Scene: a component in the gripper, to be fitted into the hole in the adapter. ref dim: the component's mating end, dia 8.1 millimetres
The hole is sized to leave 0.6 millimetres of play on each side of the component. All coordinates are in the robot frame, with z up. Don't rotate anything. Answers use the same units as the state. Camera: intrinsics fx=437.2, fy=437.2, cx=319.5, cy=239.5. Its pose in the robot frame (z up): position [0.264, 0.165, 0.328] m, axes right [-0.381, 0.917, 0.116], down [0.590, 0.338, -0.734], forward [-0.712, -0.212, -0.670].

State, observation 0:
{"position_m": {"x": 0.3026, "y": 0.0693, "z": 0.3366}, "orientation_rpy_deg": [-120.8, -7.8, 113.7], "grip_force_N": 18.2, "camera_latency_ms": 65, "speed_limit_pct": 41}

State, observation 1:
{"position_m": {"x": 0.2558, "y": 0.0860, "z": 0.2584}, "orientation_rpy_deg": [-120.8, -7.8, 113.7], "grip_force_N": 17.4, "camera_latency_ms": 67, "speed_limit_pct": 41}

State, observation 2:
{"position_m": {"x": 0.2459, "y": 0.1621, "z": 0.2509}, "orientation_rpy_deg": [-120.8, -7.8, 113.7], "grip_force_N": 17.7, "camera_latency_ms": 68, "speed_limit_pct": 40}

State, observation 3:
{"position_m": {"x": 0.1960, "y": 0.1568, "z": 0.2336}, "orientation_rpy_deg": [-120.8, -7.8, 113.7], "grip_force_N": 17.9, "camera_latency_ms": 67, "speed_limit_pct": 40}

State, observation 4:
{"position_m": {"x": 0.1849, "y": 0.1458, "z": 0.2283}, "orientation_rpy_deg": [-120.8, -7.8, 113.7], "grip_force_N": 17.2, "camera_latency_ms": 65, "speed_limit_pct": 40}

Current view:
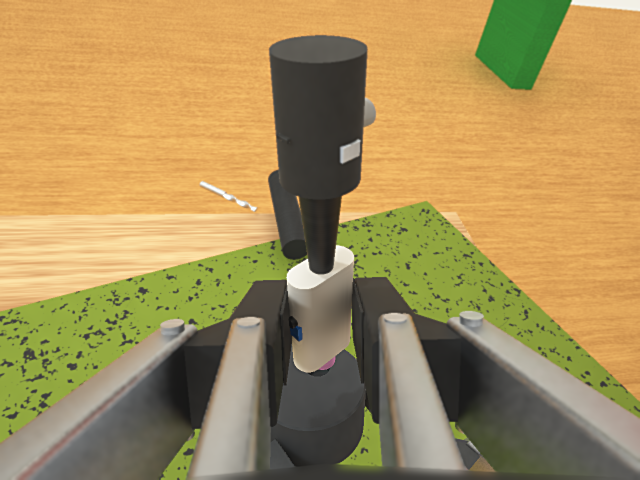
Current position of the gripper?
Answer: {"x": 0.1849, "y": 0.1458, "z": 0.2283}
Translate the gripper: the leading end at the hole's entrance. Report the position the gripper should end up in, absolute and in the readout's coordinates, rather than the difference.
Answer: {"x": 0.1762, "y": 0.1427, "z": 0.2093}
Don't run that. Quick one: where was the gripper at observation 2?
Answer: {"x": 0.2459, "y": 0.1621, "z": 0.2509}
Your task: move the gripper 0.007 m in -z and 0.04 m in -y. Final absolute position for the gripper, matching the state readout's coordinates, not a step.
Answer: {"x": 0.1849, "y": 0.1058, "z": 0.2213}
